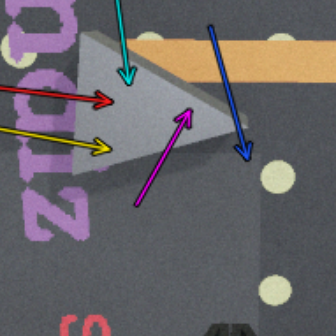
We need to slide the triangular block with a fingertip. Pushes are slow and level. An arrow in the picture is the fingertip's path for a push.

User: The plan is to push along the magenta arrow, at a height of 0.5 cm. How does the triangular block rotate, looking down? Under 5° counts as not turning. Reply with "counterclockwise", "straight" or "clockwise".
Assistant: counterclockwise
